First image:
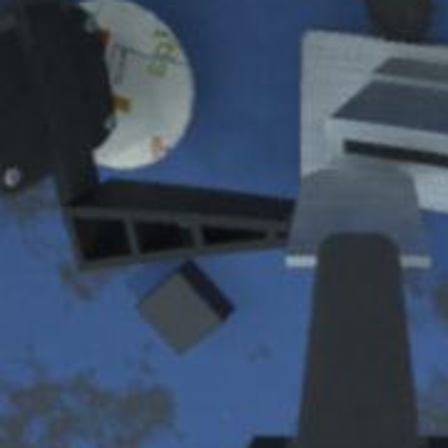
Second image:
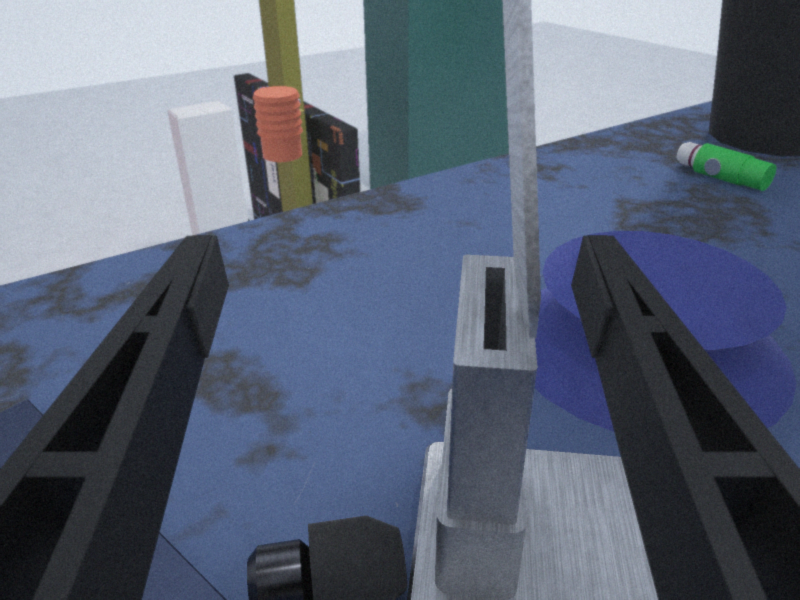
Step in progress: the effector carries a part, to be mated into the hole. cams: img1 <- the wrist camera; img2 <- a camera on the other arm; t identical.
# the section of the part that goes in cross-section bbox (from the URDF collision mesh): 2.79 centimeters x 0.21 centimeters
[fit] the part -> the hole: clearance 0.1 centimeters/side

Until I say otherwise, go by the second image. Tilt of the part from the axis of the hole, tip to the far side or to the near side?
near side
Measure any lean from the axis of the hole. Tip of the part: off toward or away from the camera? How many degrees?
Toward, 17°
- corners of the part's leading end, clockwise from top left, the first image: (321, 169), (394, 170), (394, 173), (321, 173)
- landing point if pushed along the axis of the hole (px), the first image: (361, 167)
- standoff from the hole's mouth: 3.0 mm
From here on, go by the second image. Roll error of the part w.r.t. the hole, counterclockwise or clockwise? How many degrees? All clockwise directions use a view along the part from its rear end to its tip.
counterclockwise, 3 degrees
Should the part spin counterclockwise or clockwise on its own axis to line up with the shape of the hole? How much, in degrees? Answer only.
clockwise, 3 degrees
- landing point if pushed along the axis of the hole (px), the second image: (525, 335)
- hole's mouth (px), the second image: (495, 304)
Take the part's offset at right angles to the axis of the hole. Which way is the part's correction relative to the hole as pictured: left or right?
Left
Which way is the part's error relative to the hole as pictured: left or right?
Right
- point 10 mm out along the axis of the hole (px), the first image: (388, 166)
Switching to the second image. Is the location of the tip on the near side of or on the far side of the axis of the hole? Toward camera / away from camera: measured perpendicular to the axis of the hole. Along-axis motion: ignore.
near side
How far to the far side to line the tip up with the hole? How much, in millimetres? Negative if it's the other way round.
+9.4
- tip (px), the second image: (527, 322)
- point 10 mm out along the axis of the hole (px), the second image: (498, 260)
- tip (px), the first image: (357, 171)
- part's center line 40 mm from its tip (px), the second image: (518, 90)
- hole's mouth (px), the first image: (399, 153)
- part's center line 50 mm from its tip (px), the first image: (357, 235)
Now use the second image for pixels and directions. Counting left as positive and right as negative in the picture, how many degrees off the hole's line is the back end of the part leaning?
8°
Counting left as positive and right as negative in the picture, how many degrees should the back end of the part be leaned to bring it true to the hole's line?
-8°
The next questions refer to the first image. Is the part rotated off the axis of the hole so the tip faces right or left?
left
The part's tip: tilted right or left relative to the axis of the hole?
left
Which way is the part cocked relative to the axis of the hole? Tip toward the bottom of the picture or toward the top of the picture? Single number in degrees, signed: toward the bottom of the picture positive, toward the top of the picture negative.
+6
